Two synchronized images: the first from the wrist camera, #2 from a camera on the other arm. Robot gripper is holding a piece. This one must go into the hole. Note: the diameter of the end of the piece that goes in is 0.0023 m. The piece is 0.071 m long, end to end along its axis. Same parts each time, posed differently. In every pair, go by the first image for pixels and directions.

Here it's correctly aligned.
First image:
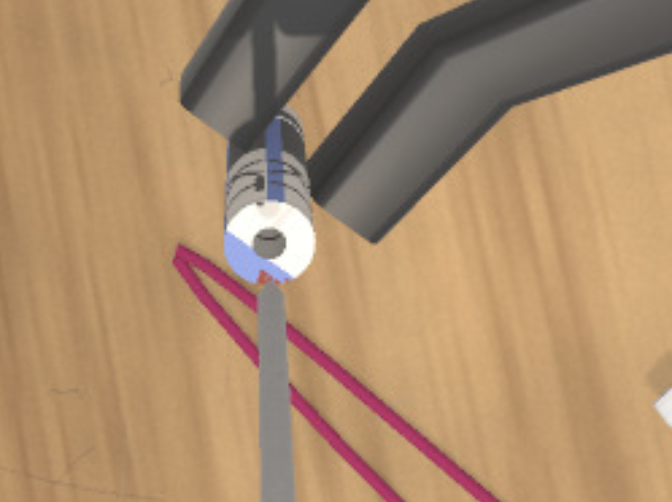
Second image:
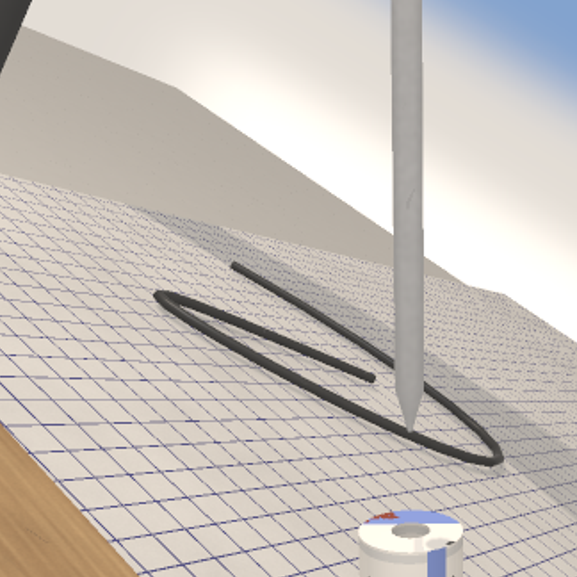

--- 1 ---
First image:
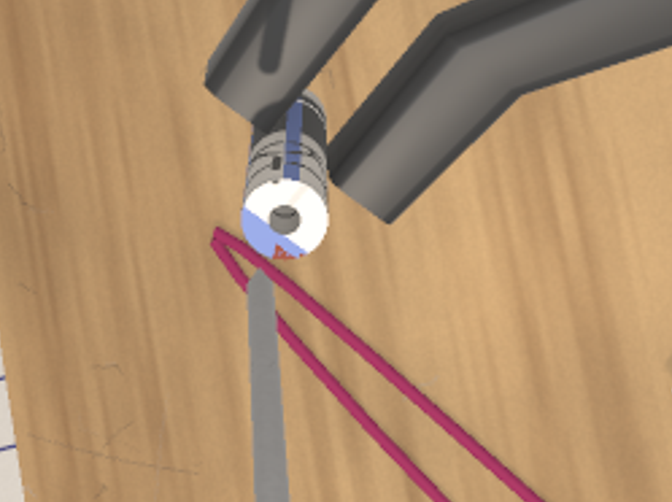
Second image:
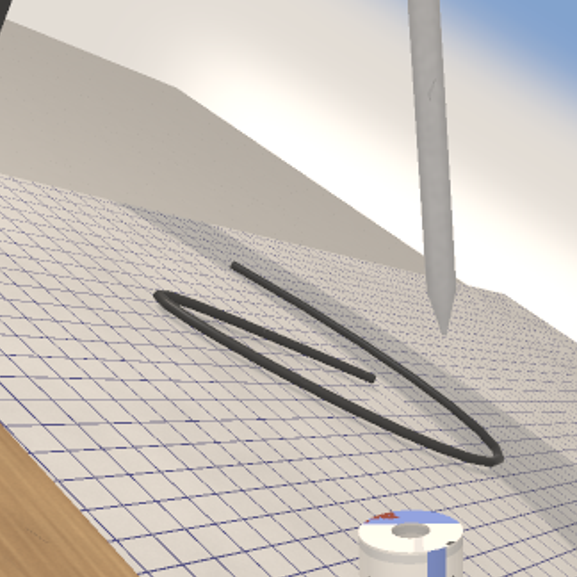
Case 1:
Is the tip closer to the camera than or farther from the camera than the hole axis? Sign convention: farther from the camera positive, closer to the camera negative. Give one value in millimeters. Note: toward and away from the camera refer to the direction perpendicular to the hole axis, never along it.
-2.0

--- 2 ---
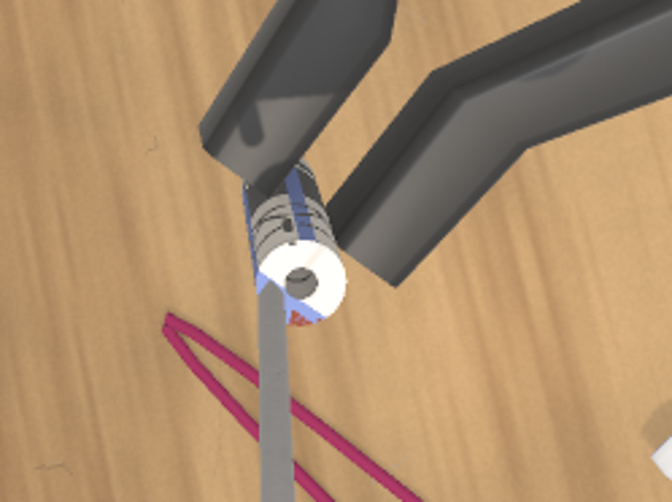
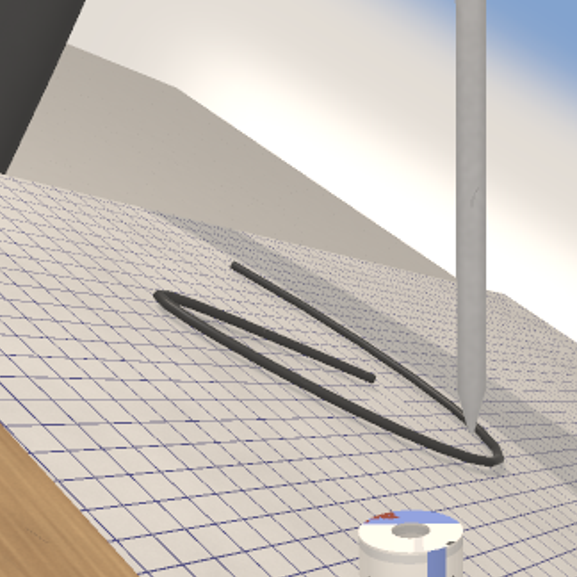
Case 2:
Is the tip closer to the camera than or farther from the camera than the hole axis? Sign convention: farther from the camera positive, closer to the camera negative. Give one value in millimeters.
-4.2

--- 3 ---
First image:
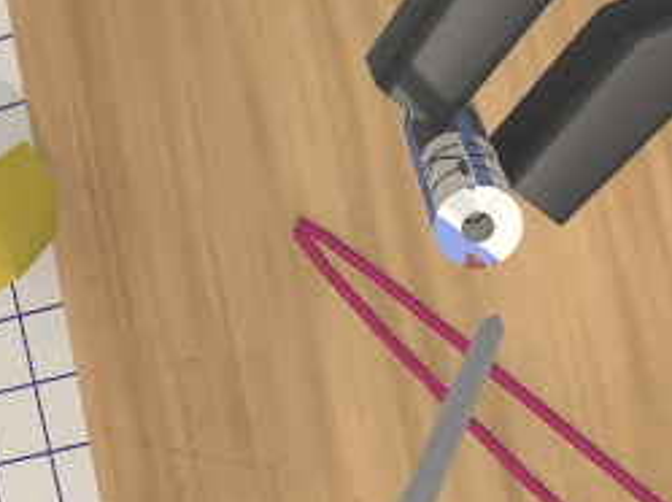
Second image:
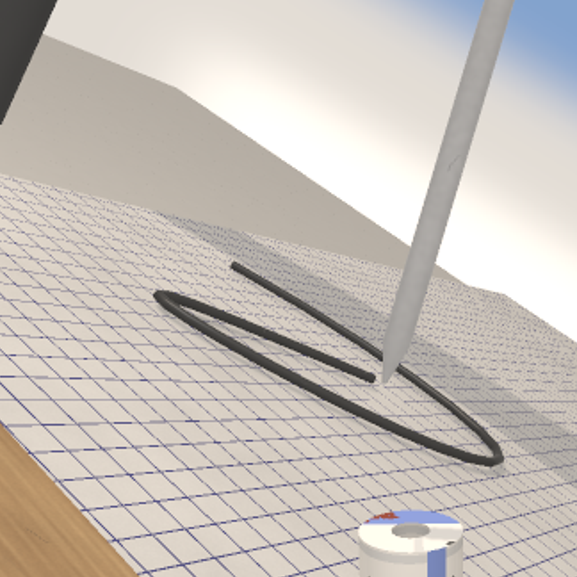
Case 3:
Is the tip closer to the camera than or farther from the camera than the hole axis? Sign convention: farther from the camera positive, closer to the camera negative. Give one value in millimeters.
3.1
